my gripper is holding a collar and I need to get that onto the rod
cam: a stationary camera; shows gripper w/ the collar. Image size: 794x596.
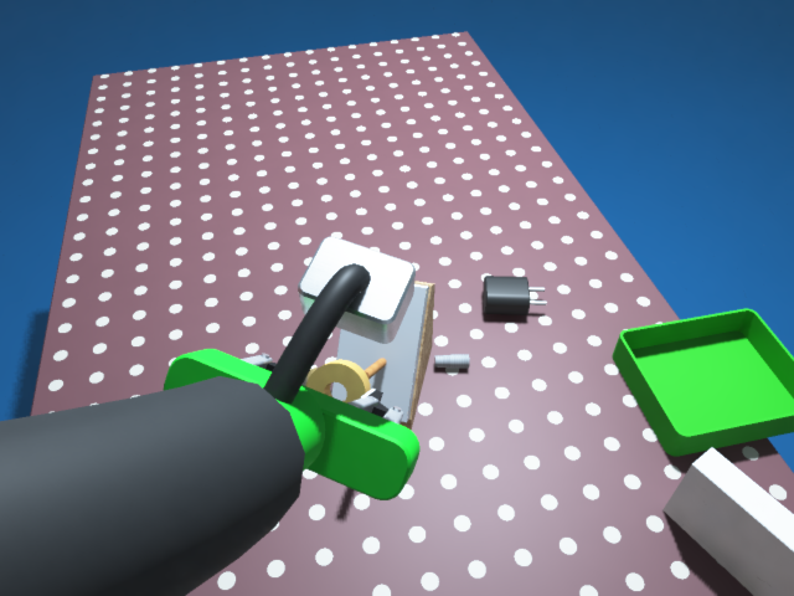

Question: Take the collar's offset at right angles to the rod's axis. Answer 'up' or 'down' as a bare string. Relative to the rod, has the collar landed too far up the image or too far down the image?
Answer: up
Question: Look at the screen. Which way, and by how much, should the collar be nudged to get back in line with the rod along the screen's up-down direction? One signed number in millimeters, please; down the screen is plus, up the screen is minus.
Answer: +4.8 mm
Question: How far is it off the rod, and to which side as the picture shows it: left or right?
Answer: 1.7 mm to the right
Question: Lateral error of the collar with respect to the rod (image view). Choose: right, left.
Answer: Right
